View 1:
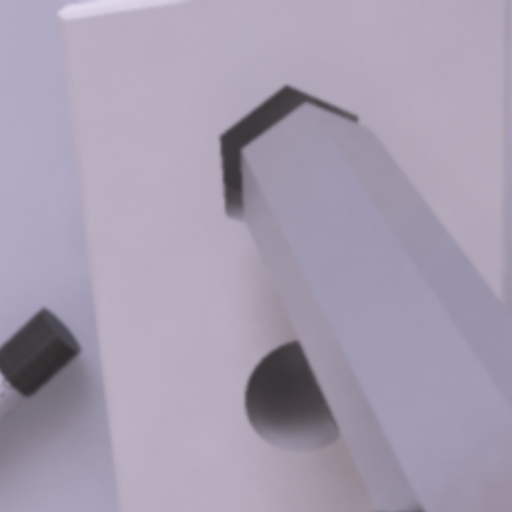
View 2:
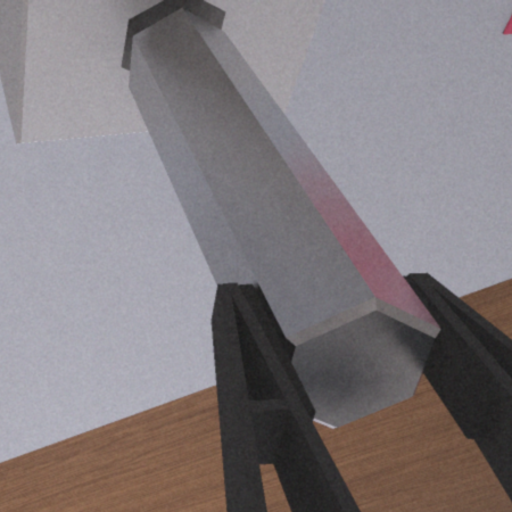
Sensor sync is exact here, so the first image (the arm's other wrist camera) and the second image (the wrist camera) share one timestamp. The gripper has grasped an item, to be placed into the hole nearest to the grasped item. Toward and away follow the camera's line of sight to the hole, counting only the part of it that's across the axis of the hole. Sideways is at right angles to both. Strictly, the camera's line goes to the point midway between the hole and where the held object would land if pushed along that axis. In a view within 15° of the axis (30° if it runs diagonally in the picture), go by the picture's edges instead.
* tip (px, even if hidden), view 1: [304, 172]
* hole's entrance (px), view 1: [290, 167]
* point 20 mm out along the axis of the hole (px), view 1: [310, 188]
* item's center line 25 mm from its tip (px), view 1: [348, 247]
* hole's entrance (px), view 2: [172, 40]
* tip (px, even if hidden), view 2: [174, 58]
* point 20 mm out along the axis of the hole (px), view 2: [199, 102]
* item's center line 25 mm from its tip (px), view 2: [206, 112]
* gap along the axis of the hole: 0.0061 m
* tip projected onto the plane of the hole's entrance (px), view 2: [167, 40]
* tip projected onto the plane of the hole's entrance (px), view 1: [298, 166]
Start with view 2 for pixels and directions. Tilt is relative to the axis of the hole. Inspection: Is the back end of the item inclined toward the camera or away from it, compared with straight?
The back end is inclined 15° toward the camera.
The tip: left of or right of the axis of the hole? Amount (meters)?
0.0010 m left
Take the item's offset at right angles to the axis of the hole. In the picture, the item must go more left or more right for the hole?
More right
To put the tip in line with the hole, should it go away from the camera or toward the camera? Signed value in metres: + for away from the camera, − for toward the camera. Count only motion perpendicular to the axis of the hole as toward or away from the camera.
0.0007
